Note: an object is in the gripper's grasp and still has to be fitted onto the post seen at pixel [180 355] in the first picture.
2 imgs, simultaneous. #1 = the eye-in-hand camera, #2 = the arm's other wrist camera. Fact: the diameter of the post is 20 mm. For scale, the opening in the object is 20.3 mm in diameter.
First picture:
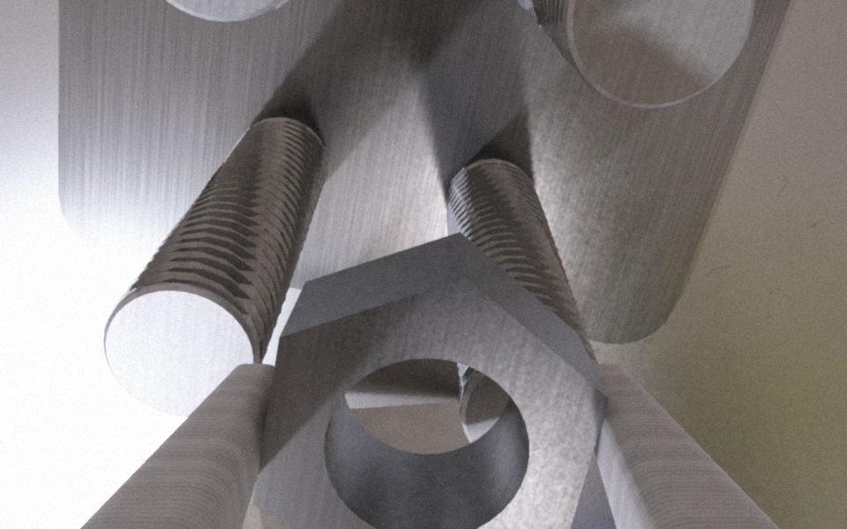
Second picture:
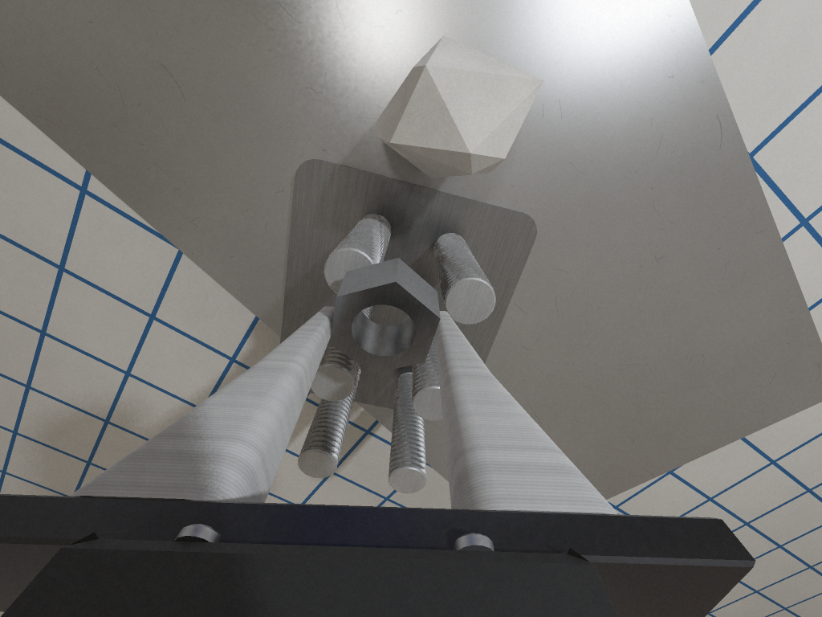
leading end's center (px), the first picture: (427, 378)
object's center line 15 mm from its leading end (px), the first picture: (426, 442)
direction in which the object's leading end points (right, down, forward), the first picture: [0.00, -0.30, 0.95]
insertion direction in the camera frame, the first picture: [0.00, -0.43, 0.90]
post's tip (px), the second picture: (470, 302)
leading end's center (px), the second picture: (387, 303)
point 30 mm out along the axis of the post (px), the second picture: (486, 343)
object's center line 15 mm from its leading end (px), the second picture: (384, 328)
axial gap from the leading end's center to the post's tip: 4.7 mm
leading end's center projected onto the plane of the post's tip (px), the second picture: (388, 298)
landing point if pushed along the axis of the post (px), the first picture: (427, 357)
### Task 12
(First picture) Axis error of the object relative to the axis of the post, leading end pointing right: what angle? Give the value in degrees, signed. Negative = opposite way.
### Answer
2
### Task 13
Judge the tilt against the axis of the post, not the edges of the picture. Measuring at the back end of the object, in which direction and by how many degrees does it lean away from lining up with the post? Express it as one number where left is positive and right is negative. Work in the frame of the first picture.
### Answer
+2°
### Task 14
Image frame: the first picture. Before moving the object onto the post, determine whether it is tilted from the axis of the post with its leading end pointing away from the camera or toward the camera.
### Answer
away
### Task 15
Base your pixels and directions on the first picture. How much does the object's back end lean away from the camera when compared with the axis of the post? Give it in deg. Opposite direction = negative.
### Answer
-8
